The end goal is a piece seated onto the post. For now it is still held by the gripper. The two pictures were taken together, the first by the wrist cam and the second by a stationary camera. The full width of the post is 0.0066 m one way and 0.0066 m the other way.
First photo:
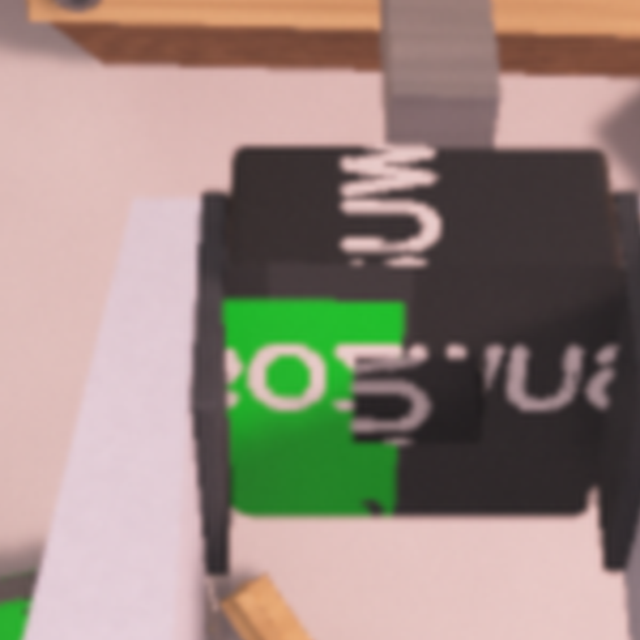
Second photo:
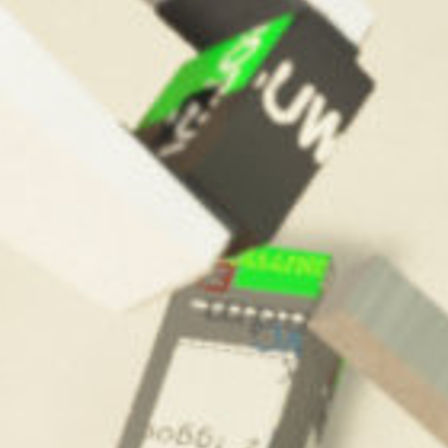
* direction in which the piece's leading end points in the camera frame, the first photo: [0.01, -0.63, 0.78]
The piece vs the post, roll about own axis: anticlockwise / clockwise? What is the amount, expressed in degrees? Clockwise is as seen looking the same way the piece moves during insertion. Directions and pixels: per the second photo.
anticlockwise, 2°
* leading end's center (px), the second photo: (260, 187)
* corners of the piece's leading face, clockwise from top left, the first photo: (230, 140), (609, 144), (574, 398), (240, 396)
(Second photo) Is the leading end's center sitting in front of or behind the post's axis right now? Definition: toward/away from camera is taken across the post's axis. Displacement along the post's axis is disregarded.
behind
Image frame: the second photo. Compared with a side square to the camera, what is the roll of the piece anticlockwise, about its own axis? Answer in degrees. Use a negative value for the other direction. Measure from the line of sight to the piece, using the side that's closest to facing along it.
33
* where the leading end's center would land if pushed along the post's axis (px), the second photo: (354, 271)
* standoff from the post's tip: 11.4 mm
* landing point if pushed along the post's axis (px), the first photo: (407, 133)
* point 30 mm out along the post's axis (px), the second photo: (90, 63)
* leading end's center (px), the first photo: (414, 278)
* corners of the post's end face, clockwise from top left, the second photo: (342, 270), (379, 252), (343, 308), (306, 325)
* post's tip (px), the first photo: (442, 133)
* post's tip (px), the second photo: (343, 288)
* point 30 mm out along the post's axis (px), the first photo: (468, 560)
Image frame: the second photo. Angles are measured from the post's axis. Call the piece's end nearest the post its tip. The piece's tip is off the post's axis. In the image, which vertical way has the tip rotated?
Down
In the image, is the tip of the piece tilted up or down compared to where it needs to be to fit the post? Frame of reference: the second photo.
down
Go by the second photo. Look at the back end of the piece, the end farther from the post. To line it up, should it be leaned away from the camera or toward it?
Away
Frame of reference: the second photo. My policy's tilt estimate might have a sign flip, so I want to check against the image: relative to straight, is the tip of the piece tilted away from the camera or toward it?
The tip is tilted away from the camera.
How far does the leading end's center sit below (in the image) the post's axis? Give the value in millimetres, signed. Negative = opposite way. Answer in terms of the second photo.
-1.8
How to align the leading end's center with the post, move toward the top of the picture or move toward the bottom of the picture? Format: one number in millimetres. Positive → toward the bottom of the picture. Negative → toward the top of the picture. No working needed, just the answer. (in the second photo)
1.8
